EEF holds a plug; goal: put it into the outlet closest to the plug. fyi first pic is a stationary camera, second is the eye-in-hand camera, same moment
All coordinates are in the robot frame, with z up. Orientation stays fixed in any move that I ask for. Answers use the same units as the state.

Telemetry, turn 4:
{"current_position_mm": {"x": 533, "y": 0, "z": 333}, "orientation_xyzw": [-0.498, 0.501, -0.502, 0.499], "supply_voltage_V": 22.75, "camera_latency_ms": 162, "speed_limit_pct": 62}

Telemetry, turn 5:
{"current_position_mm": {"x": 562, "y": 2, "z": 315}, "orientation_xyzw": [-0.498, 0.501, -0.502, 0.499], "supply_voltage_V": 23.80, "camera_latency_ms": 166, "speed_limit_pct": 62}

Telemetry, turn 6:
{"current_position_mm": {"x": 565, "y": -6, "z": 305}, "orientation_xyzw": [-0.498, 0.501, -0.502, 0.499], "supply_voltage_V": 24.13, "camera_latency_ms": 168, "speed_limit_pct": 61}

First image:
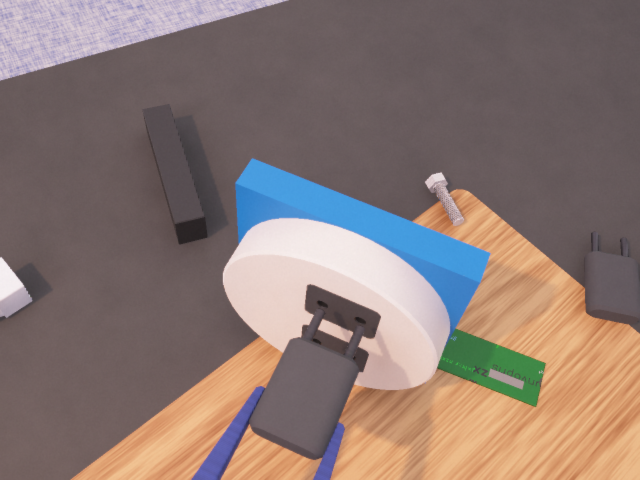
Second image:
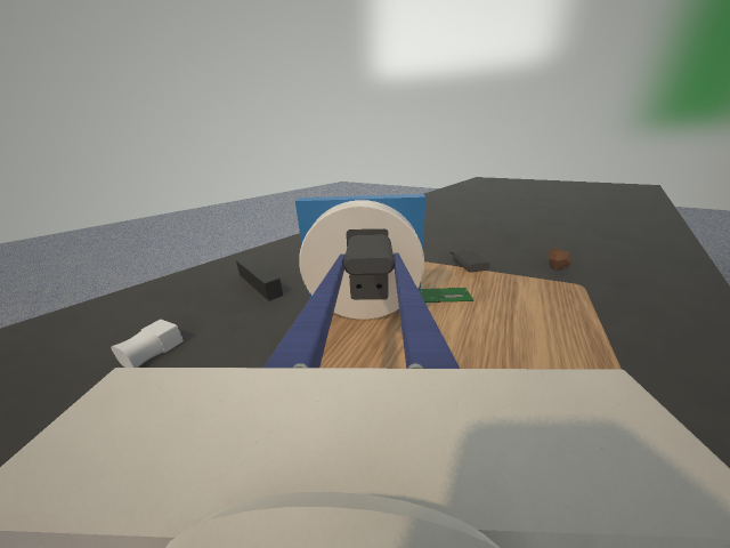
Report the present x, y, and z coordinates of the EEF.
{"x": 565, "y": -6, "z": 305}
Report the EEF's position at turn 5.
{"x": 562, "y": 2, "z": 315}
